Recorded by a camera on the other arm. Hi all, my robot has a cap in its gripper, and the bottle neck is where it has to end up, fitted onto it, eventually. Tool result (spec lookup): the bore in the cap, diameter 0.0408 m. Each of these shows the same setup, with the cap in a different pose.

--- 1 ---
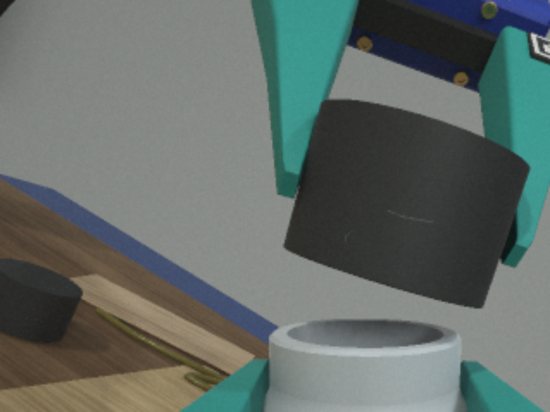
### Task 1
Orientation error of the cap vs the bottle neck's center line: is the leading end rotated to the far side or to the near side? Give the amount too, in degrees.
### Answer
0°
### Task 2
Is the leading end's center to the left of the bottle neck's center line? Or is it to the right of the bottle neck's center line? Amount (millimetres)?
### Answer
4 mm right
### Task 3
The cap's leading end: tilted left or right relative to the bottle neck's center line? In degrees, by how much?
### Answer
16° left
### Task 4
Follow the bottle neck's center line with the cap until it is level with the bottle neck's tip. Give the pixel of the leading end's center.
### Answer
(382, 329)

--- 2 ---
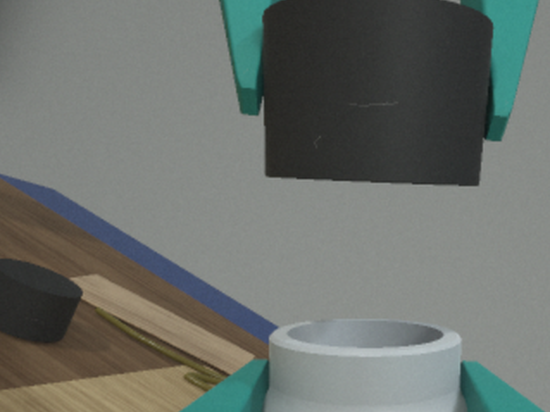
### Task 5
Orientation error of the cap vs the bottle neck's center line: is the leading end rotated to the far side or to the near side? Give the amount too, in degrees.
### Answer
5° to the far side
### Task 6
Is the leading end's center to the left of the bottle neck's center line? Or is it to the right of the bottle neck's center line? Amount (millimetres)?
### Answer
1 mm right
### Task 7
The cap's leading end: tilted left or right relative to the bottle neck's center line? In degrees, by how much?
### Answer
2° left
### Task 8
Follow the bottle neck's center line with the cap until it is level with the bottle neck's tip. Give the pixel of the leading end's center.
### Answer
(371, 327)

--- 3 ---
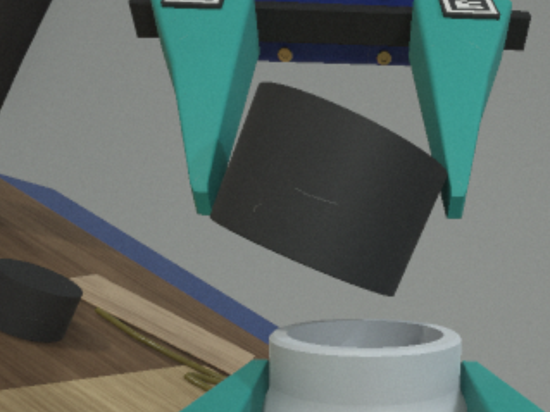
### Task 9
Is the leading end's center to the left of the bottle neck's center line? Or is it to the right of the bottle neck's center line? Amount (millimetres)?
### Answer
13 mm left
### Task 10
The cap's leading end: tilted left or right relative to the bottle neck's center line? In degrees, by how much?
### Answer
23° left
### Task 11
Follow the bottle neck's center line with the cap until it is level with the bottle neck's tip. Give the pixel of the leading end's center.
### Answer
(305, 322)

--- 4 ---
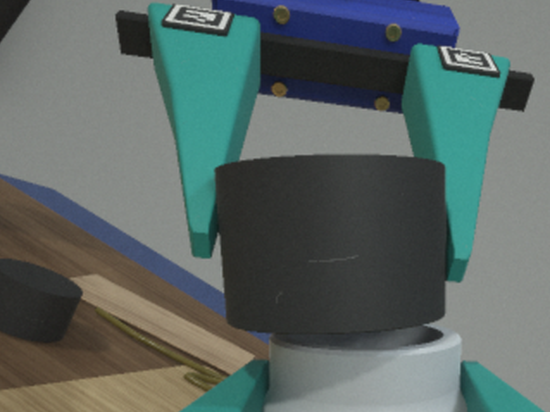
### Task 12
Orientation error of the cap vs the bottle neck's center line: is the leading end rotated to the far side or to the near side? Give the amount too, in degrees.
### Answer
0°
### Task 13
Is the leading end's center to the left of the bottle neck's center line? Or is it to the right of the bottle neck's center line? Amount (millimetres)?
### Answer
6 mm left
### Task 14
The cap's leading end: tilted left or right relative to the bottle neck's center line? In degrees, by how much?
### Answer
2° right
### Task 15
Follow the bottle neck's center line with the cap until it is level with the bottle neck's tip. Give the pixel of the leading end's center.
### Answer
(337, 334)

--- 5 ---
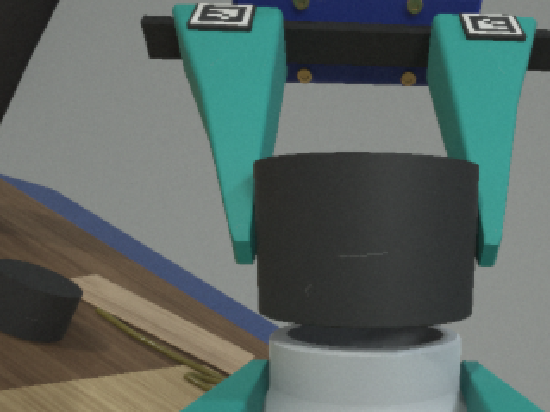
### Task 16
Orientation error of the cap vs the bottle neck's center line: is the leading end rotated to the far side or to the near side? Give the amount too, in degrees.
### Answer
0°
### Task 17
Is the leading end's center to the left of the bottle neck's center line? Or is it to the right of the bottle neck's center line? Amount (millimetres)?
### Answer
0 mm
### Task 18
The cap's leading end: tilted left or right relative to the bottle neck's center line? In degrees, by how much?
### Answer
0°
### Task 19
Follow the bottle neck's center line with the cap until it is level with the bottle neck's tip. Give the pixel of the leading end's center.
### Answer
(365, 332)

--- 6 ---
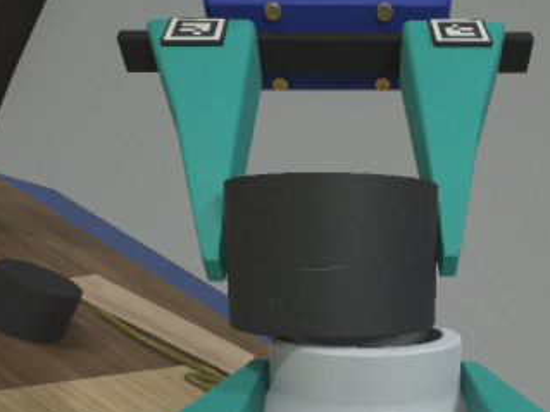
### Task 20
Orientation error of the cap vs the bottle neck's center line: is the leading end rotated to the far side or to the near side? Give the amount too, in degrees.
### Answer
2° to the near side
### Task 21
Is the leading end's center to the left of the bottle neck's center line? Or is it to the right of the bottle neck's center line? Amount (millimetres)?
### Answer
7 mm left
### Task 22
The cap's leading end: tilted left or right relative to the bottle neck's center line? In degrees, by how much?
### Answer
0°
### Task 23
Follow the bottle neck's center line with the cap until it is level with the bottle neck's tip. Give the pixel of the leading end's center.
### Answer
(333, 328)
